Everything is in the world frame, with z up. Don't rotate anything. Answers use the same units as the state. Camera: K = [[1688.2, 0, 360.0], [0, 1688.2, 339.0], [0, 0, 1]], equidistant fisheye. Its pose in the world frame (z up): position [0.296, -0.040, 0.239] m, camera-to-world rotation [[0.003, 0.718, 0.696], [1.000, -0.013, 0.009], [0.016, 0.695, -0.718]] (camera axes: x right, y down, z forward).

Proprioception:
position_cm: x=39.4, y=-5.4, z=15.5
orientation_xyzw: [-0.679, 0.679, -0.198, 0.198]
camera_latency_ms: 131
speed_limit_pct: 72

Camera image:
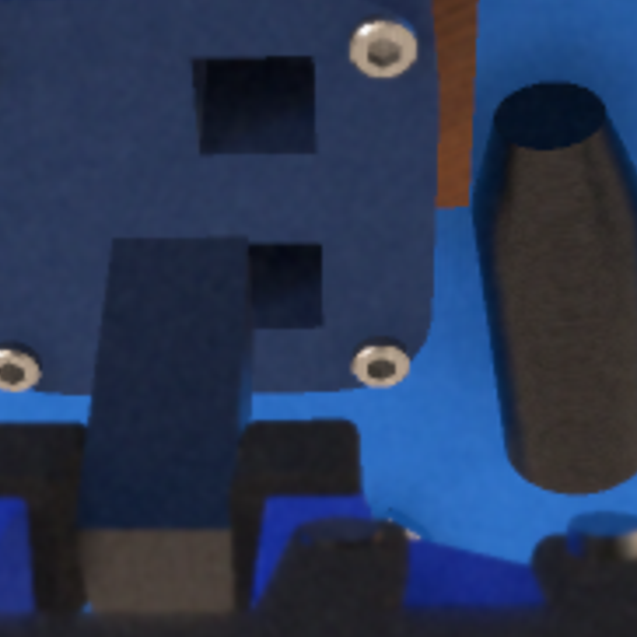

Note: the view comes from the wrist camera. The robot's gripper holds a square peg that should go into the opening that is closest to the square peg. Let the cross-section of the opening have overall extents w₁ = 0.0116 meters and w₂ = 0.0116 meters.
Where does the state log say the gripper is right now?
x=39.4, y=-5.4, z=15.5
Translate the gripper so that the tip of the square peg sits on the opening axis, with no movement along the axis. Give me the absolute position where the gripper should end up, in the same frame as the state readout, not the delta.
x=39.4, y=-4.9, z=15.5
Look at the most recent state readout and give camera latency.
131 ms
